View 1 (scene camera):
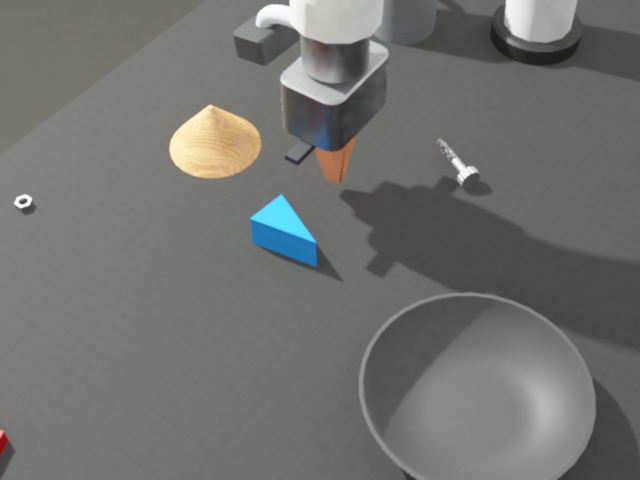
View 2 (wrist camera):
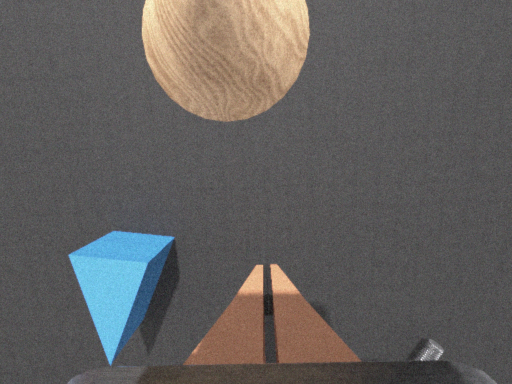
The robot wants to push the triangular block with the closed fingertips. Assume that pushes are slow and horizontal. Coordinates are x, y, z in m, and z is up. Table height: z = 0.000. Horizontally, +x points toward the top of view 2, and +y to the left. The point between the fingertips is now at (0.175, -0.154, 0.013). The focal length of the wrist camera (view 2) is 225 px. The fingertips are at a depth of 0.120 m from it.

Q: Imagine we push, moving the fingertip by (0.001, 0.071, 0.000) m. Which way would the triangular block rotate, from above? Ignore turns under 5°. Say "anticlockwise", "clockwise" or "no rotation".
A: anticlockwise

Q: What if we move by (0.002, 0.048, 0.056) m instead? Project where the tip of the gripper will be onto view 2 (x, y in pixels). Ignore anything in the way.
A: (107, 365)
